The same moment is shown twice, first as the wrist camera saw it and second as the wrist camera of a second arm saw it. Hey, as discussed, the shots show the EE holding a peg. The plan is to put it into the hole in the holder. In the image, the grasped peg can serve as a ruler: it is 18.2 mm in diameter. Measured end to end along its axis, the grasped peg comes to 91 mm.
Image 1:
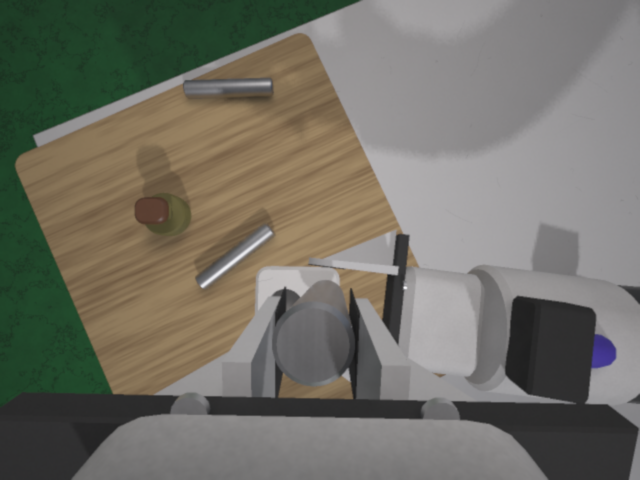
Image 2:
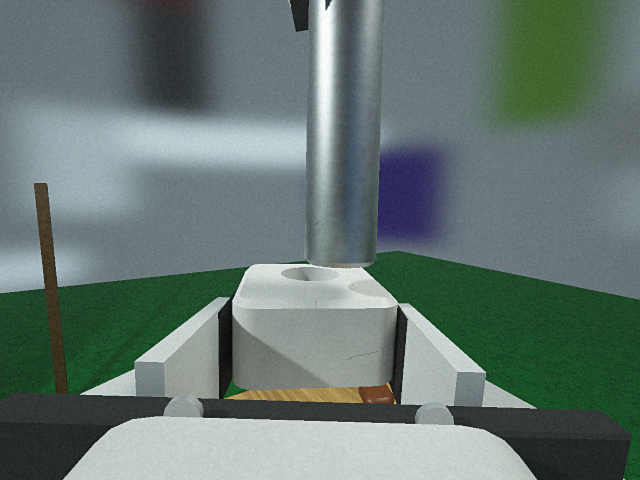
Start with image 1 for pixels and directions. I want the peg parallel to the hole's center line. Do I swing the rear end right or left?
Right
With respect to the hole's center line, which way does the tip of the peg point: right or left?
Right
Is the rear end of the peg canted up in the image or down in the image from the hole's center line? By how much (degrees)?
0 degrees
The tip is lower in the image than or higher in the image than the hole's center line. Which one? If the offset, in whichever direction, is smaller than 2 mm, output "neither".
Higher
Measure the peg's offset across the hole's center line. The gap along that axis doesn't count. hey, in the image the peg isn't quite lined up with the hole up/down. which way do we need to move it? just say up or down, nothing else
down
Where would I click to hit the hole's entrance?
(285, 307)
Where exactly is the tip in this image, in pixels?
(325, 298)
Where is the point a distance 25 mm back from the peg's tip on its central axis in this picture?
(323, 305)
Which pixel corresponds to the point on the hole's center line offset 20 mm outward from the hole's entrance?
(281, 313)
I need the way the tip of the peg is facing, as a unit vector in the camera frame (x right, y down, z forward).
[0.05, 0.07, 1.00]
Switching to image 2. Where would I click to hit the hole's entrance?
(310, 273)
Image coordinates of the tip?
(339, 263)
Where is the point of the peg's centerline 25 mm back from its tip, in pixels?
(342, 164)
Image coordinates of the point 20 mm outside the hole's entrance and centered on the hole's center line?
(312, 210)
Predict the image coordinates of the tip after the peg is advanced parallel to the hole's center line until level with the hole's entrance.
(338, 292)
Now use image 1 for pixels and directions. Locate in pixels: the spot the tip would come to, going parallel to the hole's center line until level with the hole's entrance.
(324, 296)
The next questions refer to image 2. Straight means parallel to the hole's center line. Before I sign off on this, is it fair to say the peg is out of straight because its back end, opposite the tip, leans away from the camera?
Yes
